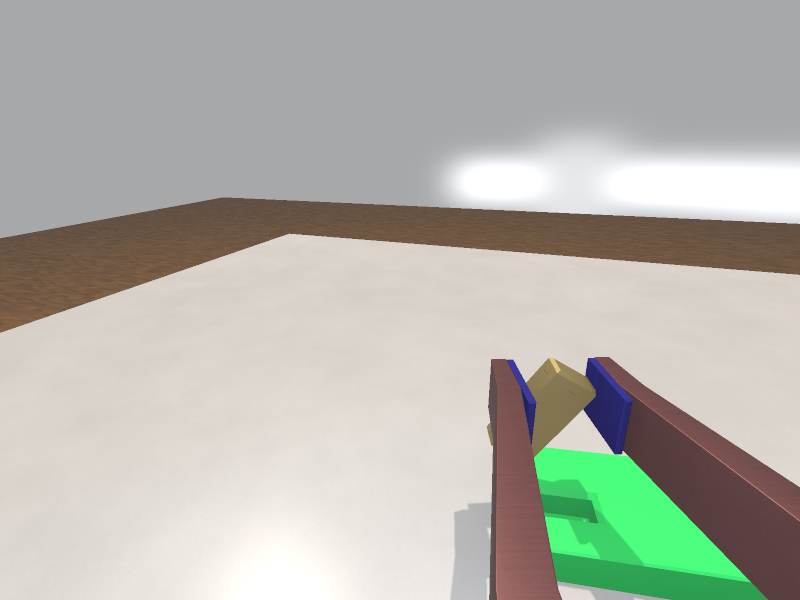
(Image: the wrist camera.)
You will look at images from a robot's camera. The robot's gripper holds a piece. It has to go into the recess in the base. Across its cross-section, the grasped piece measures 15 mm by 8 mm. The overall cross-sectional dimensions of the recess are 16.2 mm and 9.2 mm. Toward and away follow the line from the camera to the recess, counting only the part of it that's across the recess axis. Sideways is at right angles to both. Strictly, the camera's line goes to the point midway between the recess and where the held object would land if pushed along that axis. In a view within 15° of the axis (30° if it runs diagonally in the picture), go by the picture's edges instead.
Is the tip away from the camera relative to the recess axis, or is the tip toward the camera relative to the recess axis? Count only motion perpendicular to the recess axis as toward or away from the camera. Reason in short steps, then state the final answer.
Tip at [505, 446], recess at [568, 503]
Gap along the axis ≈ 14.4 mm
Pushed straight in, it lands at [502, 480]
Its miss has a component of 6.0 px away from the camera
Scale that way ≈ 2.2 px/mm
Offset = 6.0 / 2.2 = 2.7 mm
Answer: away
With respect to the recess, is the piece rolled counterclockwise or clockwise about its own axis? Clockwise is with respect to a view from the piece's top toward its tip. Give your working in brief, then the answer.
Across its tip, its midline runs from [489, 438] to [521, 454]
Matched to the recess, that would run from [489, 435] to [522, 457]
So it's rolled about 11° counterclockwise
Answer: counterclockwise
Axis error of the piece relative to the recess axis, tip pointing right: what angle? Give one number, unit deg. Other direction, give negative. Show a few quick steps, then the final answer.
Tip at [505, 446]
30 mm back along its center line: [566, 382]
If it were straight, that would be at [512, 365]
The difference has a component of 55.0 px right
At about 3.49 px/mm, that's 55.0 / 3.49 = 15.8 mm
Its top leans asin(15.8 / 30) = 32° that way, so its tip points left
Answer: -32
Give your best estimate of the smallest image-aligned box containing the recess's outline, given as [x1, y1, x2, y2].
[540, 489, 599, 519]
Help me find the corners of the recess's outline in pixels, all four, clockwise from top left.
[540, 489], [592, 496], [599, 519], [543, 511]
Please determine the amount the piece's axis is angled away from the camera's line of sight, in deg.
62 degrees
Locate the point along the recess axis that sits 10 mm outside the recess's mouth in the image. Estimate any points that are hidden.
[572, 479]
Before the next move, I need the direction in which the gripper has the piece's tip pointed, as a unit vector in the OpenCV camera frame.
[-0.51, 0.77, 0.38]
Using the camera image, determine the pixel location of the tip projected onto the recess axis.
[574, 467]
